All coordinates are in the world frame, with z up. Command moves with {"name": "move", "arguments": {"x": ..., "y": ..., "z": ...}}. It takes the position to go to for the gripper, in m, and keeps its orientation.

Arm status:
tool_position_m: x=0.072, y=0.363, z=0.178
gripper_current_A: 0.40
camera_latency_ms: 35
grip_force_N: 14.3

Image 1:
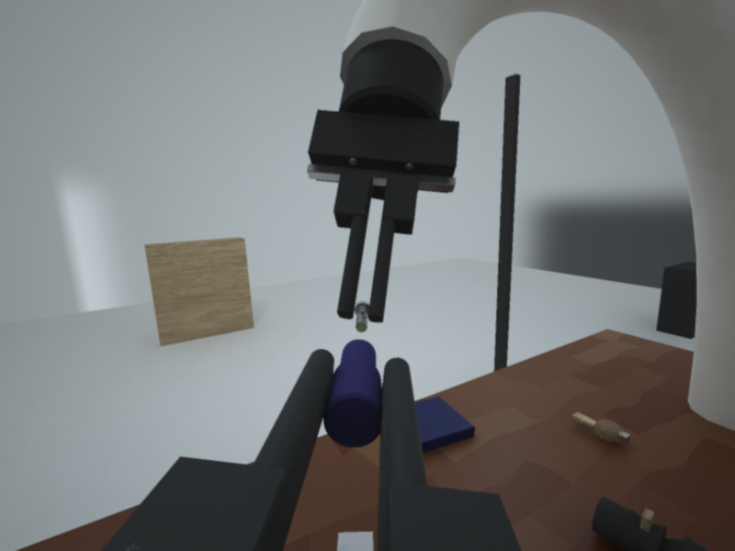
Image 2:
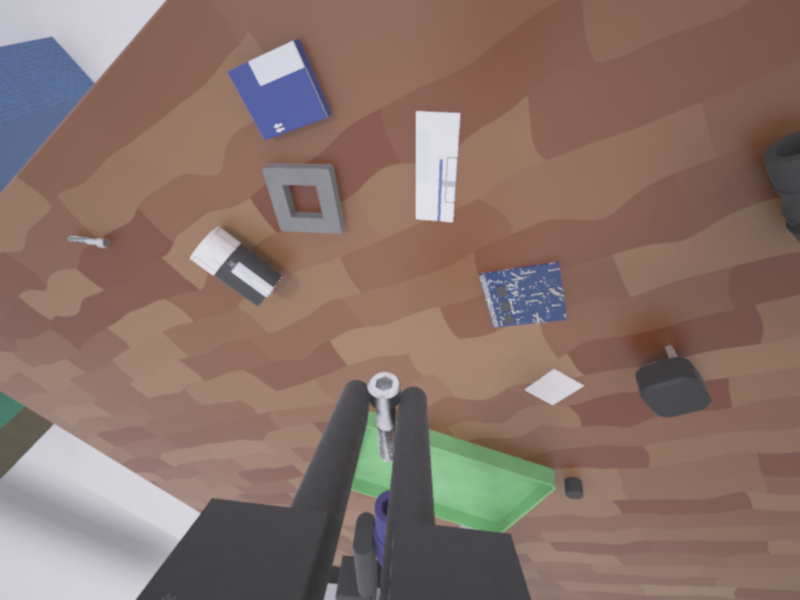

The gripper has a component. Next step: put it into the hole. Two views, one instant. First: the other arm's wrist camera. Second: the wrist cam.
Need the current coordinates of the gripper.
x=0.072, y=0.363, z=0.178
